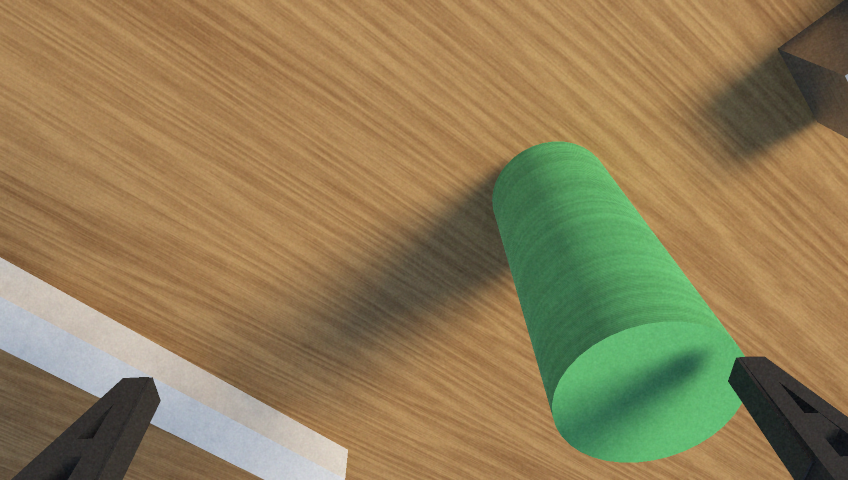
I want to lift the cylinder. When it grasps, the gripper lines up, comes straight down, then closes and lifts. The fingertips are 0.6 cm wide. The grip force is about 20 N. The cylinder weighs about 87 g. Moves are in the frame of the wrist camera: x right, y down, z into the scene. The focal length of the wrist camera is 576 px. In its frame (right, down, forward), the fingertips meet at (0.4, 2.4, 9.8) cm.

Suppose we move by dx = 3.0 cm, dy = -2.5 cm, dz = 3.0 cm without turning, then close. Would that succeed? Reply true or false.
false
